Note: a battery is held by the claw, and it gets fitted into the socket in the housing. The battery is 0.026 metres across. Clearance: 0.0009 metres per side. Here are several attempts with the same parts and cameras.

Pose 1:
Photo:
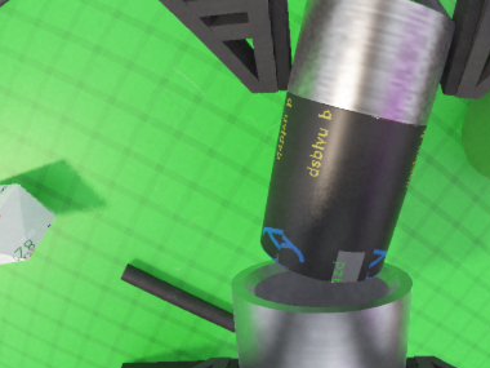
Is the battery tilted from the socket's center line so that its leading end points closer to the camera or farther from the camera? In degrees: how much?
farther, 12 degrees
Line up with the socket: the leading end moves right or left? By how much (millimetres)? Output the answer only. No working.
left, 0.1 mm
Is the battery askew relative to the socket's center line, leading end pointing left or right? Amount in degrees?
left, 13 degrees
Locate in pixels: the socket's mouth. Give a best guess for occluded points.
[321, 277]
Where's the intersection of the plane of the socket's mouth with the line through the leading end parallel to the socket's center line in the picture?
[322, 273]

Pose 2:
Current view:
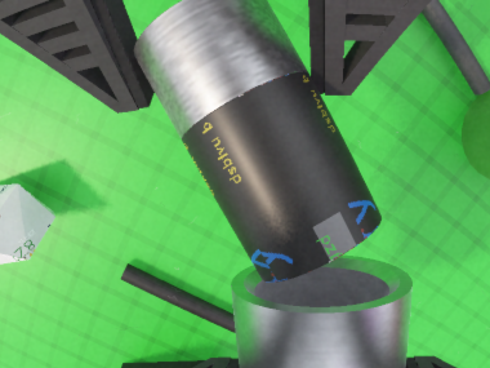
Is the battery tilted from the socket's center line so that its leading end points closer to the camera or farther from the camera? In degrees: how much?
farther, 2 degrees
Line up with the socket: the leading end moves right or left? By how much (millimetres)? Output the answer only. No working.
right, 0.1 mm
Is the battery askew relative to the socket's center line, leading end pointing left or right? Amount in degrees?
right, 27 degrees
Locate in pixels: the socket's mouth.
[321, 277]
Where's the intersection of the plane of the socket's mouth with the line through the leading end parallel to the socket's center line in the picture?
[321, 281]

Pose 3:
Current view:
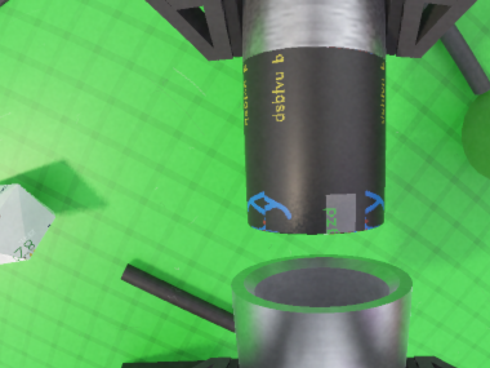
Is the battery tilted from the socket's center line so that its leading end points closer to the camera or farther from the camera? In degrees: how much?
0 degrees
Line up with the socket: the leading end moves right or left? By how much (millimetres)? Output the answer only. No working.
right, 1.0 mm
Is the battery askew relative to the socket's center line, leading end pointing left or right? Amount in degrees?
0 degrees
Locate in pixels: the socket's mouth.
[321, 277]
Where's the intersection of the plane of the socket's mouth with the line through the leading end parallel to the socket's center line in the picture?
[316, 280]

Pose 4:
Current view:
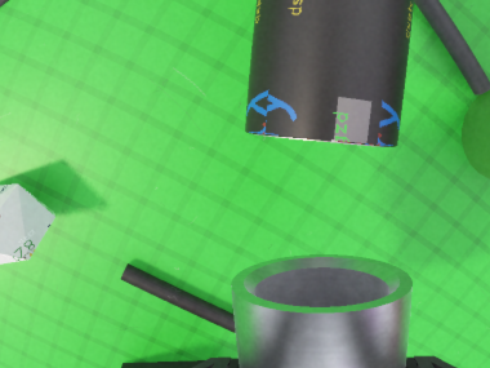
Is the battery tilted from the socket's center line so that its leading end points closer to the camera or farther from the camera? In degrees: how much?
farther, 3 degrees
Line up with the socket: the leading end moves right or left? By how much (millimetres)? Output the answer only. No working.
left, 0.1 mm
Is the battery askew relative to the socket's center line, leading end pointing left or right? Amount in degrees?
left, 6 degrees
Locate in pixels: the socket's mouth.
[321, 277]
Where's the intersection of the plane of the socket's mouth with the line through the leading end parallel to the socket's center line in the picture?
[322, 290]

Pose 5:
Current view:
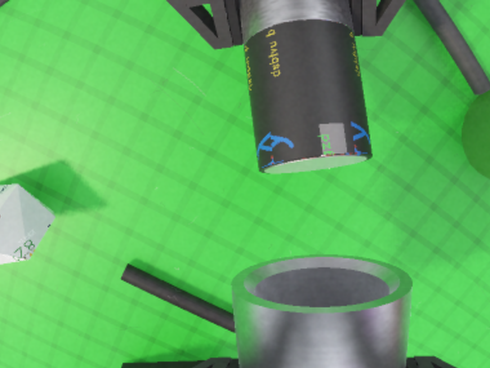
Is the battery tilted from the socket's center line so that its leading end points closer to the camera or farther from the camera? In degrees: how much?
closer, 9 degrees
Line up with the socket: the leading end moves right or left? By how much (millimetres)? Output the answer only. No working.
right, 1.0 mm
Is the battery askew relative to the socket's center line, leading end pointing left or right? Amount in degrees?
right, 7 degrees
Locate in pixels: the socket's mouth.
[321, 277]
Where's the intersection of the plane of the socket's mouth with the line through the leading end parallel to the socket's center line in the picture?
[316, 257]

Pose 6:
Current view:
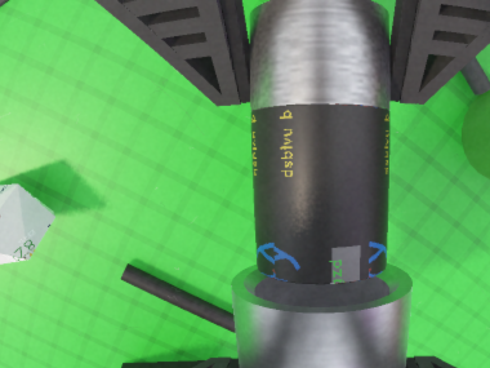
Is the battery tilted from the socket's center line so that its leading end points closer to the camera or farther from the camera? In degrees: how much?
0 degrees
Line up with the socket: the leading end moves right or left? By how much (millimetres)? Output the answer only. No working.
0.0 mm
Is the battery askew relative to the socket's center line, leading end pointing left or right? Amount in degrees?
0 degrees
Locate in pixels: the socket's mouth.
[321, 277]
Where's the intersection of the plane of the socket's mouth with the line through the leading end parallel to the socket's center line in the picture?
[321, 277]
